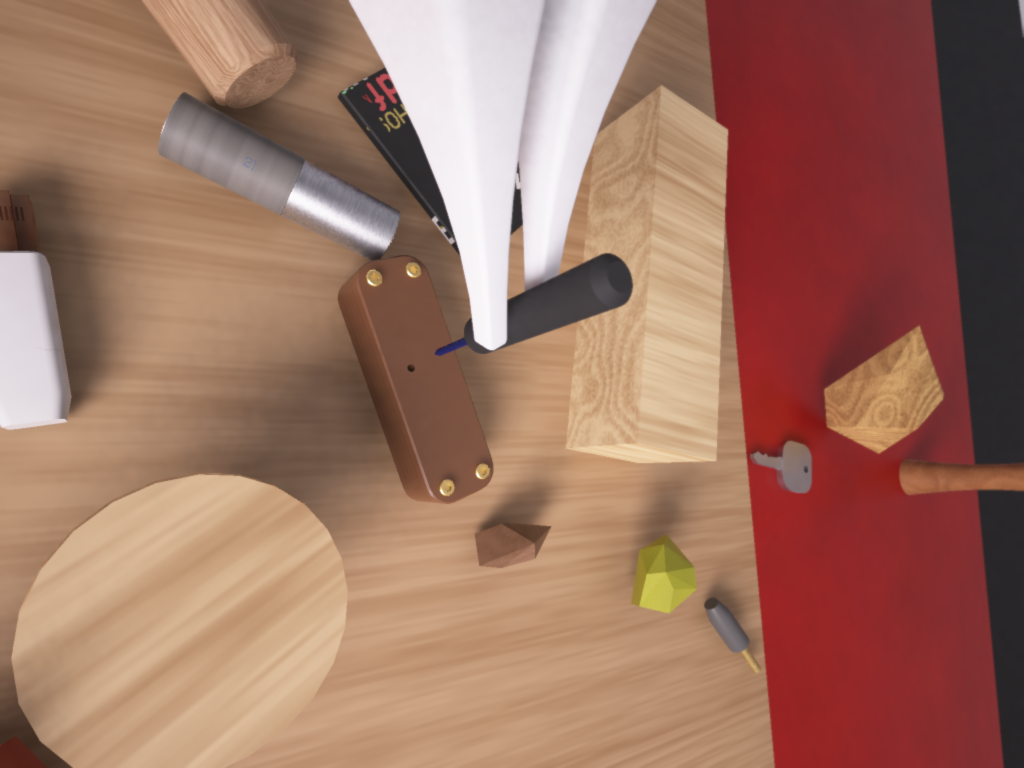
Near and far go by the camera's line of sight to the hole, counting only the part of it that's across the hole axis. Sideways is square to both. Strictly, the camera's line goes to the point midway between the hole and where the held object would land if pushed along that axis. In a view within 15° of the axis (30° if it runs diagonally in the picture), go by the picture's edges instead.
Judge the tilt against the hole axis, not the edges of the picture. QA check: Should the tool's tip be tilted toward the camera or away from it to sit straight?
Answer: The tip should be tilted 2° toward the camera.

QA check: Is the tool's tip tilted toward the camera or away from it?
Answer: The tip is tilted 2° away from the camera.

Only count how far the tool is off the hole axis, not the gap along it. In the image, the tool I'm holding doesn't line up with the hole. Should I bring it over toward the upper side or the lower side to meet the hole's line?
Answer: lower

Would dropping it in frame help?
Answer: Yes
